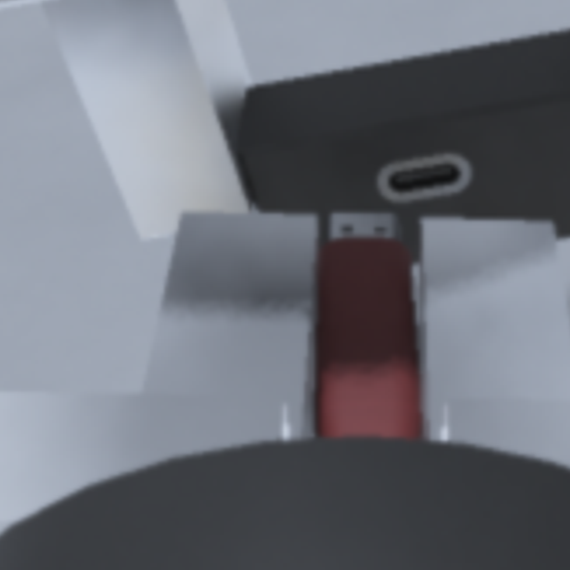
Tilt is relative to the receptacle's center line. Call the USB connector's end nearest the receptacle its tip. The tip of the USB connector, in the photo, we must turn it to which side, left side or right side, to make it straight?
right

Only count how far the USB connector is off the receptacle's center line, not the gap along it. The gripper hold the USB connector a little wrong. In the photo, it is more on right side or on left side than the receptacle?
Left side

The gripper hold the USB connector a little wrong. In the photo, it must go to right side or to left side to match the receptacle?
Right side

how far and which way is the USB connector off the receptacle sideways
7.2 mm left

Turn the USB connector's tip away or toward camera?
away

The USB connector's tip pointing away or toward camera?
toward

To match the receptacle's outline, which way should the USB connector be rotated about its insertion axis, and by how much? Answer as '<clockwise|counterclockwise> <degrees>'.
counterclockwise 14

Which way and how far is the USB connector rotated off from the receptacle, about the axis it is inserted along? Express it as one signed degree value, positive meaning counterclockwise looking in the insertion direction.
-14°

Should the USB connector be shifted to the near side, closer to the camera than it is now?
Yes
